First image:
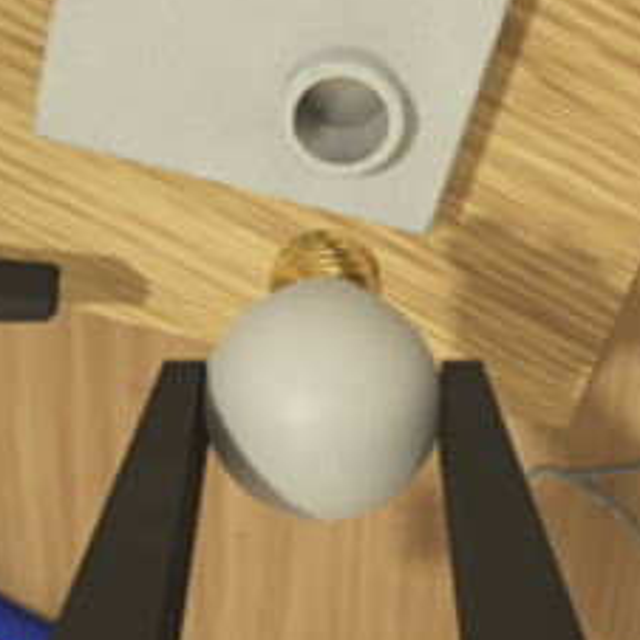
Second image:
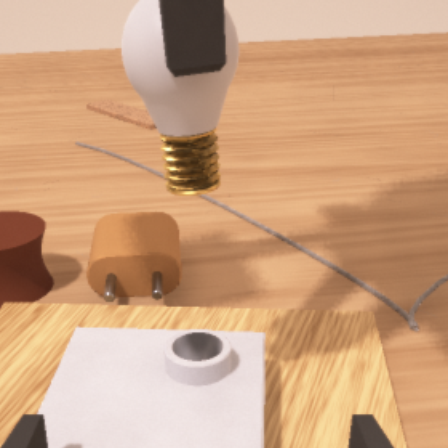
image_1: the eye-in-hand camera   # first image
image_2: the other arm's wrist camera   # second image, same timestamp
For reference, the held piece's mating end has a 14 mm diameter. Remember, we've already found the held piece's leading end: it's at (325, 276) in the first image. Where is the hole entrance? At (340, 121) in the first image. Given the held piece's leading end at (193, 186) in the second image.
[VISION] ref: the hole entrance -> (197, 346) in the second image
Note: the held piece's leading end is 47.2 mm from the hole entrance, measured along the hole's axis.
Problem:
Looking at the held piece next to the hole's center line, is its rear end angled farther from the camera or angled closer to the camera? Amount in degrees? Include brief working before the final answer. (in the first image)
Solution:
If it were straight, the held piece would be seen about 30° from end-on
It's seen about 27° from end-on
Its rear end leans 30 - 27 = 3° closer to the camera, so its leading end points farther from the camera
So: closer, 3°
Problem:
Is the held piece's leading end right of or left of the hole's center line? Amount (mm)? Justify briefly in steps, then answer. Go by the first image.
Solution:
Leading end at (325, 276), hole at (340, 121)
Gap along the axis ≈ 47.2 mm
Pushed straight in, it lands at (338, 122)
Its miss has a component of 2.5 px left
Scale that way ≈ 6.46 px/mm
Offset = 2.5 / 6.46 = 0.4 mm
So: left, 0.4 mm
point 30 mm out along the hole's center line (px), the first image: (333, 211)
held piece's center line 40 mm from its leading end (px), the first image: (322, 453)
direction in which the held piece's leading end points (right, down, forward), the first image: [0.00, -0.46, 0.89]
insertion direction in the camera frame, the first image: [0.03, -0.52, 0.86]
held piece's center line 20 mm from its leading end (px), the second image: (185, 99)
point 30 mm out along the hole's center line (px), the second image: (194, 250)
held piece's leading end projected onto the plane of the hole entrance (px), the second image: (198, 346)
